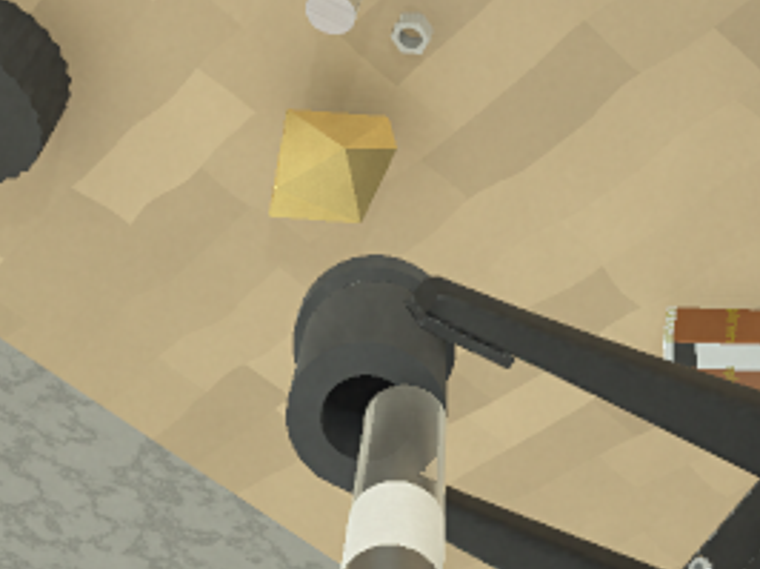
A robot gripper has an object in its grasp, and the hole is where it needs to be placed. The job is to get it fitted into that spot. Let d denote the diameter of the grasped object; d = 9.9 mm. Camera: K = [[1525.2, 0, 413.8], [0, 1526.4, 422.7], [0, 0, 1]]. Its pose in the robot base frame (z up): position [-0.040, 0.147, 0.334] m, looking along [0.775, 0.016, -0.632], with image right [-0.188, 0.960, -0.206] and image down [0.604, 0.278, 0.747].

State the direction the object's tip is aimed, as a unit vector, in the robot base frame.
[0.46, -0.07, -0.88]
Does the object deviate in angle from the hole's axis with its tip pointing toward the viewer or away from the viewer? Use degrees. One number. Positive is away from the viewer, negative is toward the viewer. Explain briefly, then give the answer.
If it were straight, the object would be seen about 22° from end-on
It's seen about 24° from end-on
Its rear end leans 24 - 22 = 2° away from the viewer, so its tip points toward the viewer
Answer: -2
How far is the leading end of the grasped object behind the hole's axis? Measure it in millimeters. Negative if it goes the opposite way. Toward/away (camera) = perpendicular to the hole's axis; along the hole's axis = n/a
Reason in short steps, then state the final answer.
Tip at (405, 419), hole at (366, 418)
Gap along the axis ≈ 0.9 mm
Pushed straight in, it lands at (406, 417)
Its miss has a component of 4.3 px toward the viewer
Scale that way ≈ 7.73 px/mm
Offset = 4.3 / 7.73 = 0.6 mm
Answer: -0.6
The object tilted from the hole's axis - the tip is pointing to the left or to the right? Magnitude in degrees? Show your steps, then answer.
Tip at (405, 419)
30 mm back along its center line: (395, 537)
If it were straight, that would be at (401, 528)
The difference has a component of 4.9 px to the left
At about 9.83 px/mm, that's 4.9 / 9.83 = 0.5 mm
Its rear end leans asin(0.5 / 30) = 1° that way, so its tip points to the right
Answer: 1° right
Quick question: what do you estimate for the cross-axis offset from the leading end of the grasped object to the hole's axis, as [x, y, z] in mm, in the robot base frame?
[1.1, -4.5, 1.0]
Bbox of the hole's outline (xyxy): [320, 374, 412, 461]
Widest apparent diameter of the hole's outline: 92 px
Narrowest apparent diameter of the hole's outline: 85 px
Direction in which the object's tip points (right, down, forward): [0.03, -0.40, 0.92]
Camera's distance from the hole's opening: 18.4 cm
